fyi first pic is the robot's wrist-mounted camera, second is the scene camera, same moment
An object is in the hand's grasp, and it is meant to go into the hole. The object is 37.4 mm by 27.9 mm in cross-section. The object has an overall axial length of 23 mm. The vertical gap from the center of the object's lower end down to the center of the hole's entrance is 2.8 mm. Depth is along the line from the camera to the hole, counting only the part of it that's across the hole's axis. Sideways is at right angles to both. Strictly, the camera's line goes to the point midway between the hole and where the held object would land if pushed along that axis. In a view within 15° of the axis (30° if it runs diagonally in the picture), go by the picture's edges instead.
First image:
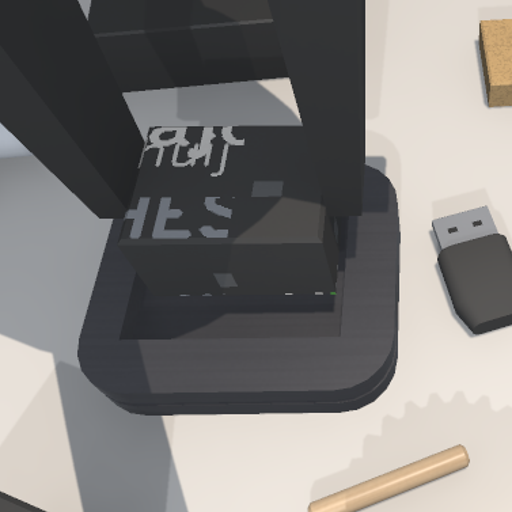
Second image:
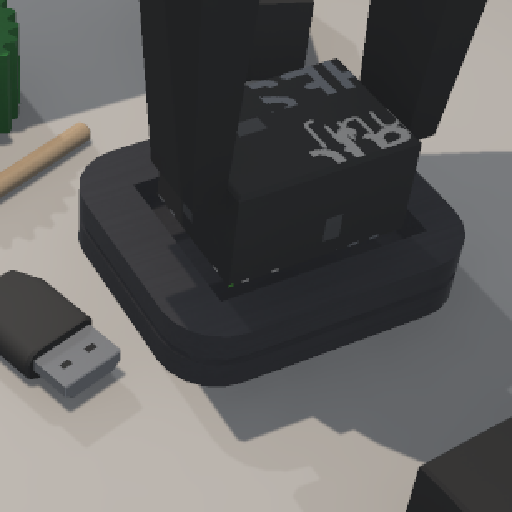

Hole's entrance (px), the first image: [242, 261]
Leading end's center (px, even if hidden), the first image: [254, 238]
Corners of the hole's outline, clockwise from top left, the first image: [155, 195], [350, 193], [340, 336], [118, 339]
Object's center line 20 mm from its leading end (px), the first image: [233, 186]
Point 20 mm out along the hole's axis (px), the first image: [219, 212]
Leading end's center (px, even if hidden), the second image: [277, 214]
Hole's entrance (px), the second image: [277, 207]
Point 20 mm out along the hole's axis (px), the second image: [289, 128]
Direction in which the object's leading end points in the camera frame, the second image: [0.03, 0.70, 0.71]
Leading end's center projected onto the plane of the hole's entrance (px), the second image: [275, 224]
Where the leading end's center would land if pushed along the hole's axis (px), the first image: [257, 245]
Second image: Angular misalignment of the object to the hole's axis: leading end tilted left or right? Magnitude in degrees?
0 degrees
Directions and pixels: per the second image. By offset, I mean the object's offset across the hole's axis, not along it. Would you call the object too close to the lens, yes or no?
Yes
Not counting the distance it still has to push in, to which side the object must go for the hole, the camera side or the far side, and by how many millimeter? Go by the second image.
To the far side, 5.0 mm.
